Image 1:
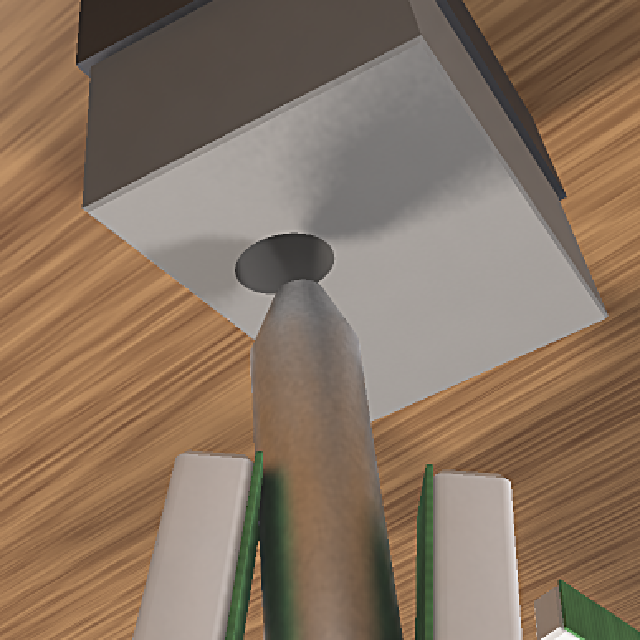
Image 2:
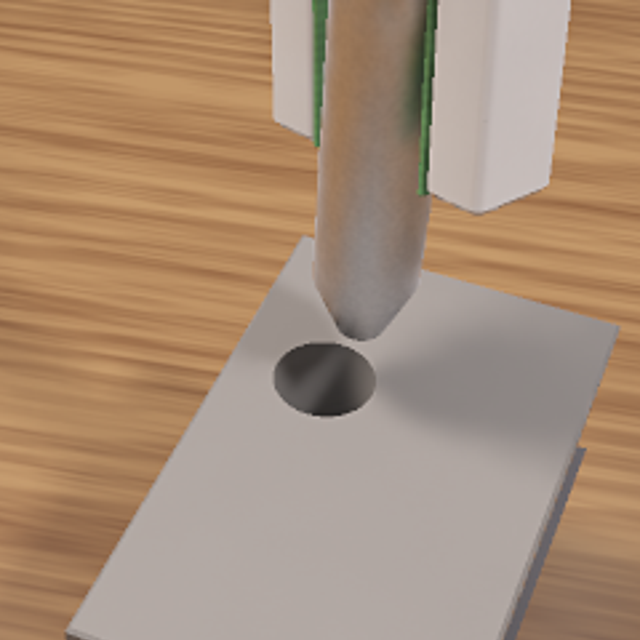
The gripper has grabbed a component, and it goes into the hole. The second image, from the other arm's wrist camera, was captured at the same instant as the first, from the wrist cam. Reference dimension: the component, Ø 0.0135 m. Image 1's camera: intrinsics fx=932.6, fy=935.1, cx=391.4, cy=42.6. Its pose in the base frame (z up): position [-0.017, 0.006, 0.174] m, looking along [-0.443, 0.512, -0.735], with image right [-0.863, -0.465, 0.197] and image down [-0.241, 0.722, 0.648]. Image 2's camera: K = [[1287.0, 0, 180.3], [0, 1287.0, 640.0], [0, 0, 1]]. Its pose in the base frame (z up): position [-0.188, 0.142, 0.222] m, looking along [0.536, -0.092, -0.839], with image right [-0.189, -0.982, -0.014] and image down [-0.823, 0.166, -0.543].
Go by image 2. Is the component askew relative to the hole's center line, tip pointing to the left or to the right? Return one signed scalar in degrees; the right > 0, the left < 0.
2
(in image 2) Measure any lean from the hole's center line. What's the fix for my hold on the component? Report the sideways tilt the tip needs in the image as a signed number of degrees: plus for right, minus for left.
-2°
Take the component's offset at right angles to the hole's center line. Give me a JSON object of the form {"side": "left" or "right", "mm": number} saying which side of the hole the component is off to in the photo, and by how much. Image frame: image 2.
{"side": "right", "mm": 4}
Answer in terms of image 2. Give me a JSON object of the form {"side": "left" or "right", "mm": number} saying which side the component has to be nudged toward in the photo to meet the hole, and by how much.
{"side": "left", "mm": 4}
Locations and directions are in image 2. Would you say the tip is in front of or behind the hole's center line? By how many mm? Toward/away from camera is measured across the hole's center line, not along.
2 mm behind
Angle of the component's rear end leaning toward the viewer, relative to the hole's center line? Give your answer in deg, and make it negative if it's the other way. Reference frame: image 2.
-2
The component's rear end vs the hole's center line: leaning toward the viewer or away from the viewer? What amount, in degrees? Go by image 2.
2° away
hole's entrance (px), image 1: (285, 264)
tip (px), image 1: (299, 294)
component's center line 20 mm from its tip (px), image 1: (314, 443)
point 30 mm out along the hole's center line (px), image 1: (314, 478)
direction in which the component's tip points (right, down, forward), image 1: [-0.16, -0.65, 0.74]
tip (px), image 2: (360, 324)
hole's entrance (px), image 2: (324, 378)
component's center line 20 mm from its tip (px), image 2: (374, 192)
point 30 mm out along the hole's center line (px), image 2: (345, 192)
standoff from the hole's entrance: 8 mm
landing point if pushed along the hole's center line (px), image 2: (354, 368)
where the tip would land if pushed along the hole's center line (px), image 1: (292, 244)
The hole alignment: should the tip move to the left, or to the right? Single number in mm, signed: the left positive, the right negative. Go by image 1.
1
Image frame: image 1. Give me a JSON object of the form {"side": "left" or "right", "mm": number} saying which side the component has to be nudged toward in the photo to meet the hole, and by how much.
{"side": "left", "mm": 1}
